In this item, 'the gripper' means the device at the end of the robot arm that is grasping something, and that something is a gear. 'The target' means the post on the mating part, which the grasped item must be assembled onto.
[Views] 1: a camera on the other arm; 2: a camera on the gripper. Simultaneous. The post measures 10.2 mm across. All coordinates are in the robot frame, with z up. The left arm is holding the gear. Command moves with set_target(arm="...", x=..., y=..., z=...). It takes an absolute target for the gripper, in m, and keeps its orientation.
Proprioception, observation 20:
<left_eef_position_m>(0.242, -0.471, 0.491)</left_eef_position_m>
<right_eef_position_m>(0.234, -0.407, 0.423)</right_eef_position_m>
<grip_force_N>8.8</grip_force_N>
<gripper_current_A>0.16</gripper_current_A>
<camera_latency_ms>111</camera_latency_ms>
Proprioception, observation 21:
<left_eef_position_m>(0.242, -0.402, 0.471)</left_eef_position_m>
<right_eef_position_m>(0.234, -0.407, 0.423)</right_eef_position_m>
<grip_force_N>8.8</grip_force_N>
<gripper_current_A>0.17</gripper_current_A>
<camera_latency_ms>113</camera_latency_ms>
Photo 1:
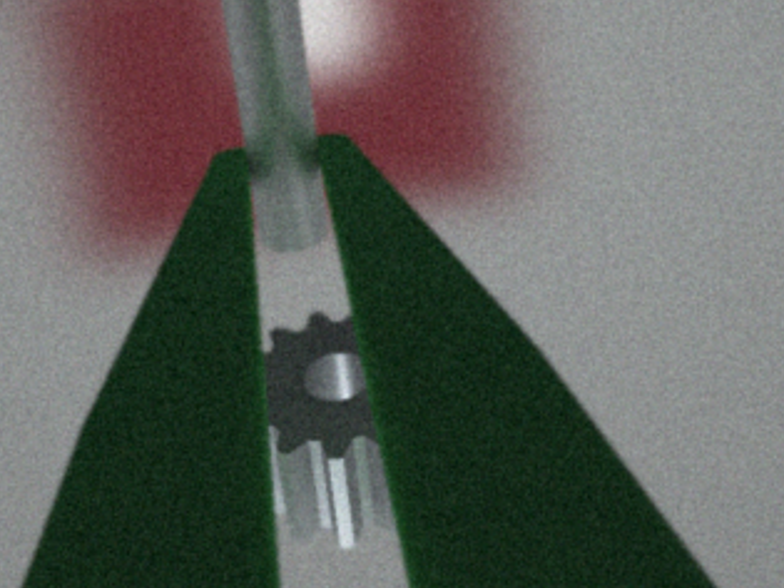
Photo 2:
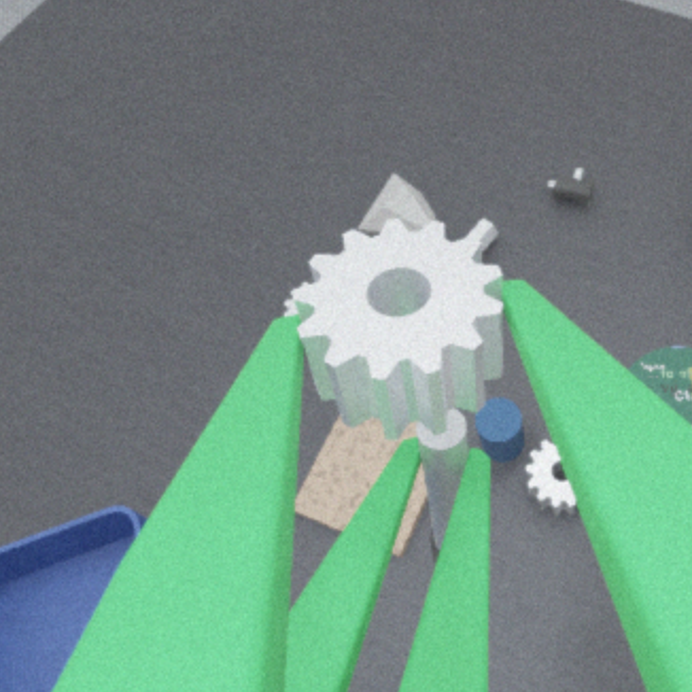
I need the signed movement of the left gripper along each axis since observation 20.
(0.000, 0.069, -0.020)

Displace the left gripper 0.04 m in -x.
set_target(arm="left", x=0.202, y=-0.402, z=0.471)
